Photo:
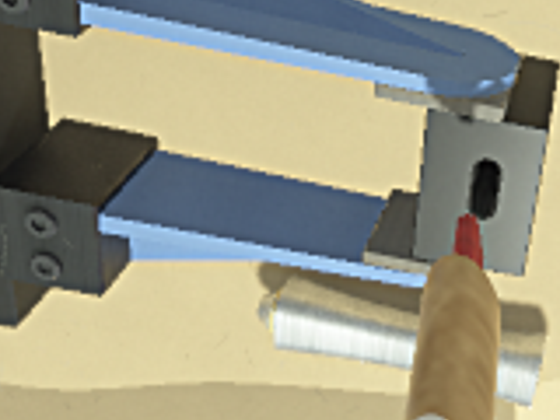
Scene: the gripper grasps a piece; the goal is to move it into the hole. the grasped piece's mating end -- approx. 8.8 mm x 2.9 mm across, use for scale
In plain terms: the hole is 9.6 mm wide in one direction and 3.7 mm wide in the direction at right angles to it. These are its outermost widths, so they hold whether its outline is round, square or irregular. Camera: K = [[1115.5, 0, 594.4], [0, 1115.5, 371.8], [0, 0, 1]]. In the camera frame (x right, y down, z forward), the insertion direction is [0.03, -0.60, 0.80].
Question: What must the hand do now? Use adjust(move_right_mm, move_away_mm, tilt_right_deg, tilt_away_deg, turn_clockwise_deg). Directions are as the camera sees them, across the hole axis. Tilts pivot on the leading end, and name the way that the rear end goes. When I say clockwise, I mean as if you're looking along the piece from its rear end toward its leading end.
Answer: adjust(0.2, 2.7, -5, -7, 14)
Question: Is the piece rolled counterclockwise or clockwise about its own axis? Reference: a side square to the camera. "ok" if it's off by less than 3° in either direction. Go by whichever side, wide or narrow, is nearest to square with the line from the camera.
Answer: counterclockwise
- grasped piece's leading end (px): (470, 239)
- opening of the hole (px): (484, 189)
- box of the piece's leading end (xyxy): [457, 214, 483, 262]
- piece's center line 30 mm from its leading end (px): (452, 399)
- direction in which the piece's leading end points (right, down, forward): [-0.01, -0.70, 0.71]
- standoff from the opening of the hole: 19.4 mm
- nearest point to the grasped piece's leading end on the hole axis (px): (468, 256)
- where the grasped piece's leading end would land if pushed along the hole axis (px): (486, 173)
